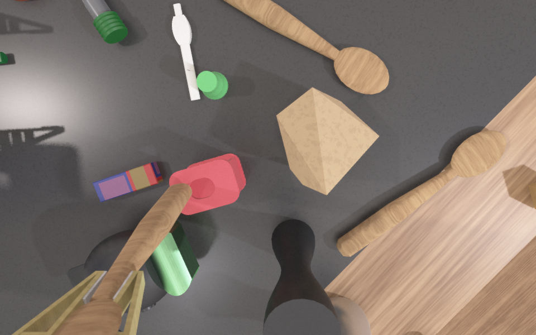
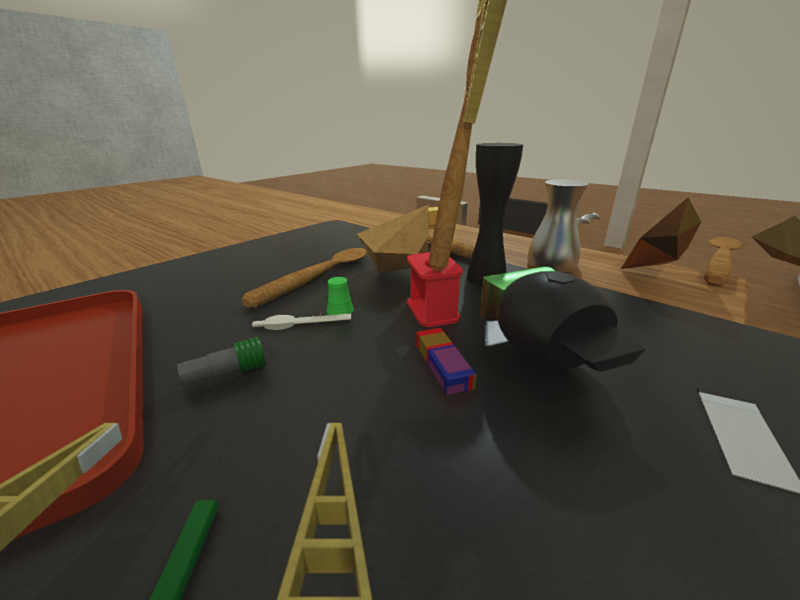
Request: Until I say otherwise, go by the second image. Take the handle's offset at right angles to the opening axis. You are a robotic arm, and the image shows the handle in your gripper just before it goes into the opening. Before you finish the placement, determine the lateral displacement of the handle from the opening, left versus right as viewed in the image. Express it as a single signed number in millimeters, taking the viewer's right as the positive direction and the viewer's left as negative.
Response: +1.3 mm

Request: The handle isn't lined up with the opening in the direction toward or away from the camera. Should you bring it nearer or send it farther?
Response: Farther

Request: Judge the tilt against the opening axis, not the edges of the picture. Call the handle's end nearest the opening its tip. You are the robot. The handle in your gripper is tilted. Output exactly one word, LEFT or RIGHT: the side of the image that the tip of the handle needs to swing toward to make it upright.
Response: RIGHT

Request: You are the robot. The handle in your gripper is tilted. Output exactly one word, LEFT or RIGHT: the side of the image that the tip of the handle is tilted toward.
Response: LEFT

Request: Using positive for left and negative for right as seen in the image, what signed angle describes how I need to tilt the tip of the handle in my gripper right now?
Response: -9°

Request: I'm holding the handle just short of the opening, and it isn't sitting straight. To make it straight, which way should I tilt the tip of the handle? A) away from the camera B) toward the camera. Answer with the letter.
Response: A

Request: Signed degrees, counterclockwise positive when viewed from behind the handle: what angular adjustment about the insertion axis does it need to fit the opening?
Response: +5

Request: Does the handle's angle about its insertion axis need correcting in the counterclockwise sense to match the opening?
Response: Yes.

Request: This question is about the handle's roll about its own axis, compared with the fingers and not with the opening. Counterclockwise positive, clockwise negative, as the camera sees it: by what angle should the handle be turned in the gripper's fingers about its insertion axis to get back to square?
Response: -12°
